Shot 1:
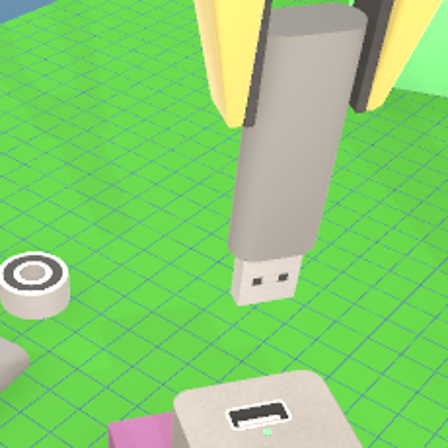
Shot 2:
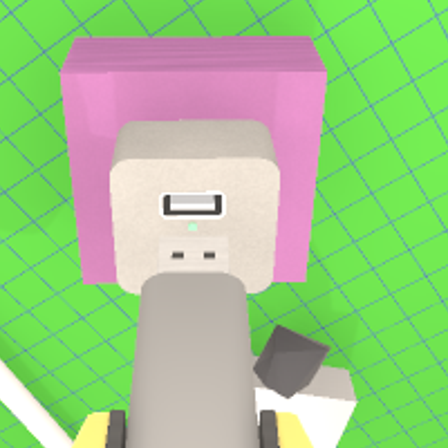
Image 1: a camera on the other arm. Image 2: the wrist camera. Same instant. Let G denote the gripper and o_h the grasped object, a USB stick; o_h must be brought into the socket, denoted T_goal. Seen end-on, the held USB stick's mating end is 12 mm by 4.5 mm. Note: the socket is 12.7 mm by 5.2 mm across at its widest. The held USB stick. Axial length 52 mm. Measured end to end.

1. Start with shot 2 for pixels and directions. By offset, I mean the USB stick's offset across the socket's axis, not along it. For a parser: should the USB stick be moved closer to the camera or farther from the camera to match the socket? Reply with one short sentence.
It should be moved farther from the camera.
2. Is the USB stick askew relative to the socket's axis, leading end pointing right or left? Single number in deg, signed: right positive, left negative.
1
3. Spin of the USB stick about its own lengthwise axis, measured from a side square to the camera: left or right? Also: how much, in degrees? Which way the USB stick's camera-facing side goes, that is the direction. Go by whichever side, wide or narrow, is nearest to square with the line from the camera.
0°
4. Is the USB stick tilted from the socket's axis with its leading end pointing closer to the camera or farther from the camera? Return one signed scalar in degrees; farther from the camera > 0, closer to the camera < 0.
-3
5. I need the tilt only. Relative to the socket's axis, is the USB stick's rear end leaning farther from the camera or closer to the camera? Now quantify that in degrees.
farther, 3°
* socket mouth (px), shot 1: (258, 415)
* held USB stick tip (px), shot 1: (262, 294)
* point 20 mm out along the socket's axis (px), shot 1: (271, 346)
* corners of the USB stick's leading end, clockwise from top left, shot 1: (230, 292), (286, 282), (294, 297), (237, 307)
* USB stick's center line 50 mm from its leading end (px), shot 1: (310, 30)
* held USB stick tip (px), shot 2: (193, 245)
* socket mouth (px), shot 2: (192, 205)
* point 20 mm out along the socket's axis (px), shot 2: (193, 260)
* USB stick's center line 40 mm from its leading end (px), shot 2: (192, 440)
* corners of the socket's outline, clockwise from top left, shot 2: (162, 194), (222, 194), (221, 215), (163, 215)
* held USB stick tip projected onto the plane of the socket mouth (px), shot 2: (192, 172)
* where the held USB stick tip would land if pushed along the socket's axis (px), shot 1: (246, 389)
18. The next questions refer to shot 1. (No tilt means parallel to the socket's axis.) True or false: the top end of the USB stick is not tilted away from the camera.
True
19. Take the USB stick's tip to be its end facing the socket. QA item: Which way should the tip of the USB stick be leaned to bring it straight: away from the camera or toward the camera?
The tip should be leaned 3° toward the camera.
